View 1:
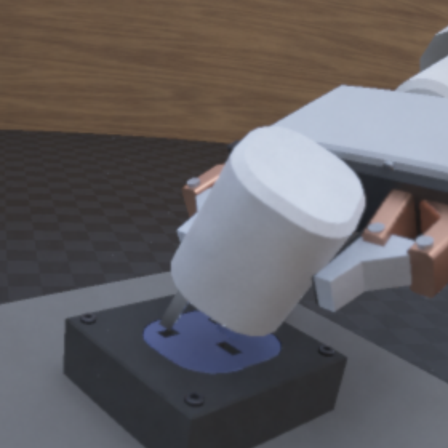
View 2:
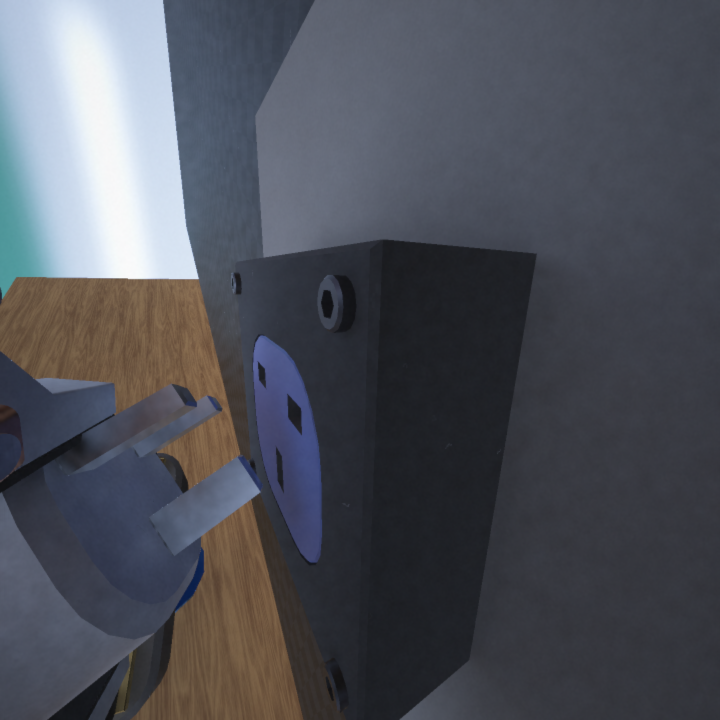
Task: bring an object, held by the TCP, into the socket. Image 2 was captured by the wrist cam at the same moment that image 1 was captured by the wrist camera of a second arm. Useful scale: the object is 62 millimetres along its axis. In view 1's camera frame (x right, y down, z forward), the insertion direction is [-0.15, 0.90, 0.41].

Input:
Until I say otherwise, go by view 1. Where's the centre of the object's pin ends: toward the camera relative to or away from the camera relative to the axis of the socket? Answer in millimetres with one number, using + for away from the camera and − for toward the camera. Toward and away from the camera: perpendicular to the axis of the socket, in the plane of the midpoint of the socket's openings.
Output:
-3.6
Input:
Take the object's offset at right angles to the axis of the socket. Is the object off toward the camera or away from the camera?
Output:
toward the camera
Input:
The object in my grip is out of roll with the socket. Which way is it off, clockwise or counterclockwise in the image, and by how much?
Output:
Counterclockwise, by 30°.
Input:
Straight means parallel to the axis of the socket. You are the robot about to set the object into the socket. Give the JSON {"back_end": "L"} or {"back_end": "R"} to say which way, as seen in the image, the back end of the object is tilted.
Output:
{"back_end": "R"}
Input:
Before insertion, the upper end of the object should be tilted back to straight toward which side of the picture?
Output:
Left
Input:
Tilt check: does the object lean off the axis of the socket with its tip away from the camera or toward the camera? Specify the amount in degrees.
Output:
20° away
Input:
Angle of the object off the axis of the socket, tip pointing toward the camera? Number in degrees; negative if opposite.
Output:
-20
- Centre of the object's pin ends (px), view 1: x=208, y=319
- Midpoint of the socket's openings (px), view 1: x=213, y=338
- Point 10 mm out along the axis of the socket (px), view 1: x=217, y=310
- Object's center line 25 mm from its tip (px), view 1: x=243, y=266
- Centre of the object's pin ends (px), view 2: x=231, y=439
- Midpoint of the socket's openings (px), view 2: x=277, y=436
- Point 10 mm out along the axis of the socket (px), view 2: x=222, y=449
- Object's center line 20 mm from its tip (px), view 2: x=127, y=507
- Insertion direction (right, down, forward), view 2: [0.87, -0.11, 0.49]
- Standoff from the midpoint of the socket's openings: 8.1 mm
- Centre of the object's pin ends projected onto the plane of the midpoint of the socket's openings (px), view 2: x=272, y=429
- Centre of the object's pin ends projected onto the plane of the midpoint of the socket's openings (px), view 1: x=204, y=342
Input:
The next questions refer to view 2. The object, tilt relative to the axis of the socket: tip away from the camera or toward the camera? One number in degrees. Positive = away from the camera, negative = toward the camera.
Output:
-15
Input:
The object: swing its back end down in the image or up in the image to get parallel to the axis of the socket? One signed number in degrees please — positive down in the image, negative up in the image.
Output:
-23
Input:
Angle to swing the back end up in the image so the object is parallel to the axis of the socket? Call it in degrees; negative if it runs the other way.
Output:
23
